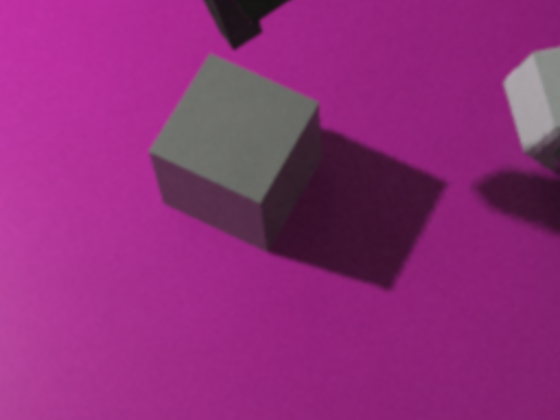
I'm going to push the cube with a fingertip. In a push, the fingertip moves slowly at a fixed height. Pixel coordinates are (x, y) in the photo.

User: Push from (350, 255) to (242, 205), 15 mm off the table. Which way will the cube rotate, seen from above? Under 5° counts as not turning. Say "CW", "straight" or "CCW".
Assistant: CW
